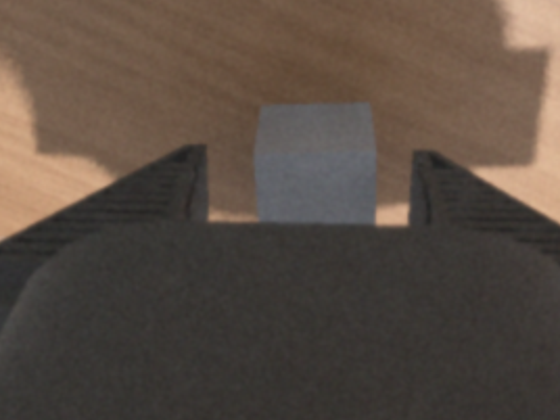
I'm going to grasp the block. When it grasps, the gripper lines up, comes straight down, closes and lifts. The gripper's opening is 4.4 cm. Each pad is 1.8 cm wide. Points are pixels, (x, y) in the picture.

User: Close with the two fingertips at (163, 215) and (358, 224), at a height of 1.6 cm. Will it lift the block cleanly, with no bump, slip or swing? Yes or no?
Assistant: No
